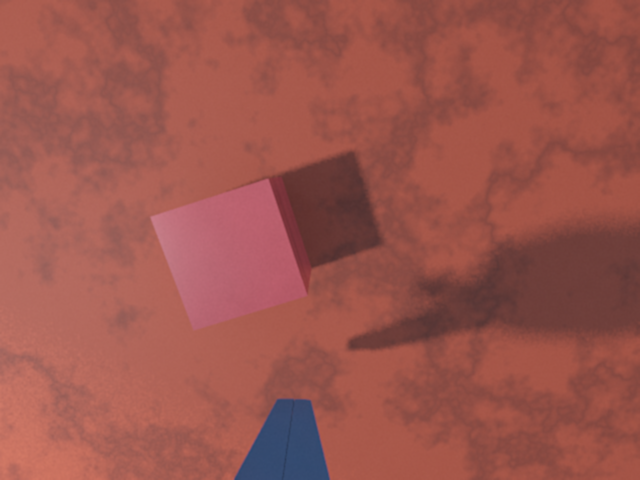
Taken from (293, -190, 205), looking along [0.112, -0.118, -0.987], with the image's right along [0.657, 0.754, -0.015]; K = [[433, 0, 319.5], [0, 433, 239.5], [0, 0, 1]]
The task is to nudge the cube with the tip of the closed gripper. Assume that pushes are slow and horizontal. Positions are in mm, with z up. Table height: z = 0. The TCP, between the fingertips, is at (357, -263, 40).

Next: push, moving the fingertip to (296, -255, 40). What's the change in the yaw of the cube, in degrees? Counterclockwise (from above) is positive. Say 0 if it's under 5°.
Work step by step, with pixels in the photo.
The push goes from (294, 403) to (208, 282).
In the photo, it goes mostly up.
The center of mass is at (241, 246). Projected to the push's height, it's at (233, 253).
The push's line passes left of the center of mass.
Pushing up, left of the center of mass, turns it clockwise.
Answer: -26
